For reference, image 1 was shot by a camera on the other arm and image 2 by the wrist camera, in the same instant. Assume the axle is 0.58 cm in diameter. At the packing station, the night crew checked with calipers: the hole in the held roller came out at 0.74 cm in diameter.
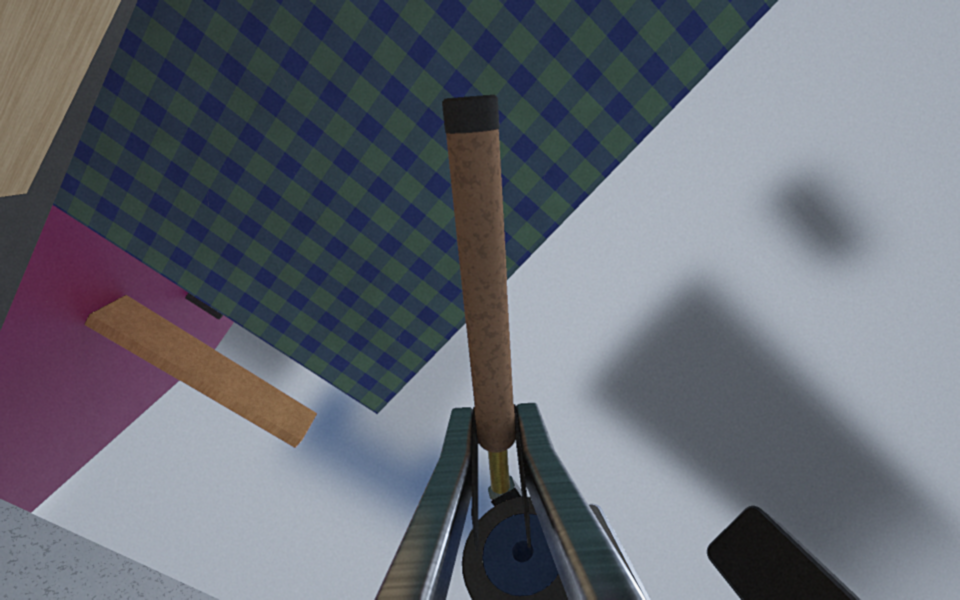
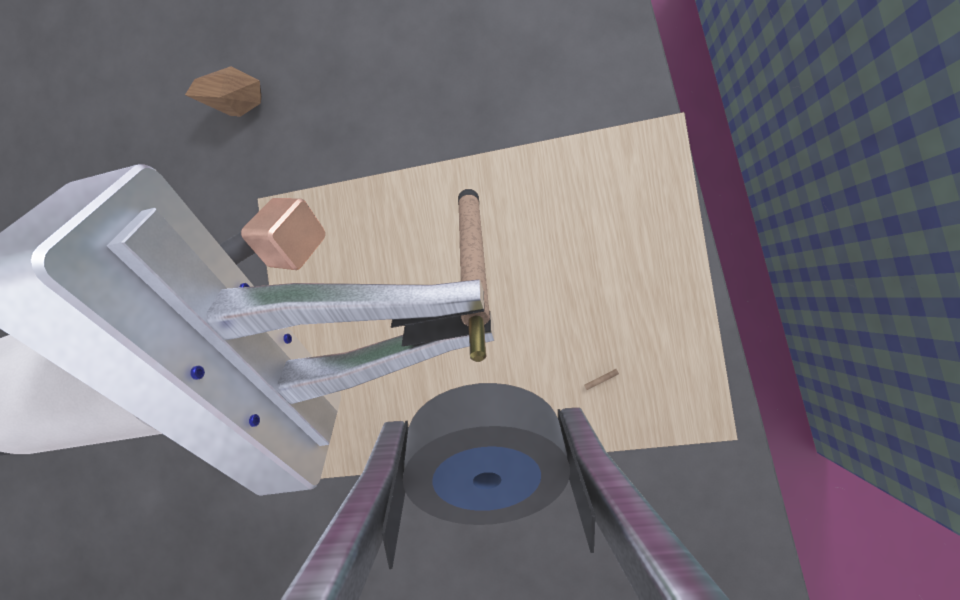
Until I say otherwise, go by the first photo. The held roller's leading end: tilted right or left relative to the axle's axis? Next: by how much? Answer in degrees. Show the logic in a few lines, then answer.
Leading end at (522, 551)
10 mm back along its center line: (528, 568)
If it were straight, that would be at (523, 570)
The difference has a component of 4.5 px right
At about 2.89 px/mm, that's 4.5 / 2.89 = 1.6 mm
Its tail end leans asin(1.6 / 10) = 9° that way, so its leading end points left
Answer: Left, 9°
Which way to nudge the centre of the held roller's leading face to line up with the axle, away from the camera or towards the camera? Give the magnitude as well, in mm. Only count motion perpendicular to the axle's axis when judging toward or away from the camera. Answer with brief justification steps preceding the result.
The first photo: leading end at (522, 551), axle at (500, 488)
The second photo: leading end at (484, 434), axle at (478, 358)
Let g be the gap along the axis, d the offset away from the first photo's camera, and s the offset to the right in the first photo
s ≈ 5.7 mm
In the first photo it looks 19.7 mm out along the axis: 0.66 g - 0.75 d + 0.02 s = 19.7
In the second photo it looks 0.3 mm across the axis (right is positive): 0.98 d - 0.21 s = 0.3
Solving: g = 31.4 mm, d = 1.5 mm
Answer: Towards, 1.5 mm
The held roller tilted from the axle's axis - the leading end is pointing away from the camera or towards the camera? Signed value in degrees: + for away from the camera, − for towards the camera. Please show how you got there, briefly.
Leading end at (522, 551)
10 mm back along its center line: (528, 568)
If it were straight, that would be at (523, 570)
The difference has a component of 1.0 px away from the camera
At about 2.9 px/mm, that's 1.0 / 2.9 = 0.3 mm
Its tail end leans asin(0.3 / 10) = 2° that way, so its leading end points towards the camera
Answer: -2
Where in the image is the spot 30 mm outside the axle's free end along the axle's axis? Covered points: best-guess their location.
(505, 553)
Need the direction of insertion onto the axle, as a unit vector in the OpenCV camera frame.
[-0.07, -0.91, -0.41]
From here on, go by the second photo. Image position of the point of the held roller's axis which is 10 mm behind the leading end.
(486, 465)
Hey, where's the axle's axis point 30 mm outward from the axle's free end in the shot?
(483, 439)
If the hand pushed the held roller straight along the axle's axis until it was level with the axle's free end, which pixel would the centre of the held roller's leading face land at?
(478, 348)
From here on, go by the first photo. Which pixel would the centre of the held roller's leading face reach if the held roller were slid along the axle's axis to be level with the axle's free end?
(518, 483)
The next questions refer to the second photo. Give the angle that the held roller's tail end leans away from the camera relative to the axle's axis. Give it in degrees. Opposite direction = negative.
-9
